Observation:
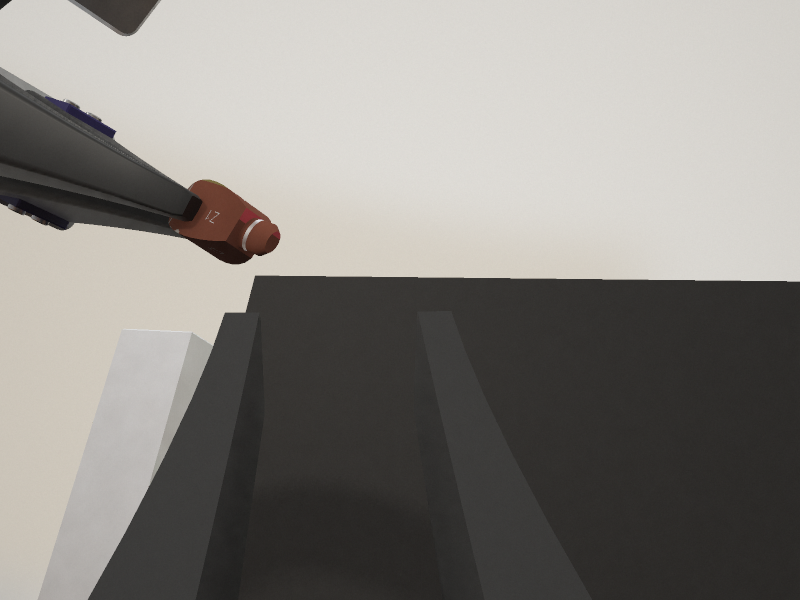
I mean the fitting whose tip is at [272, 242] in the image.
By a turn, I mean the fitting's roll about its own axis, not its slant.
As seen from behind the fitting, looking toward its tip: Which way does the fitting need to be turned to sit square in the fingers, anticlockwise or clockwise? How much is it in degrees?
5.5° clockwise
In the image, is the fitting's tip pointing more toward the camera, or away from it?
toward
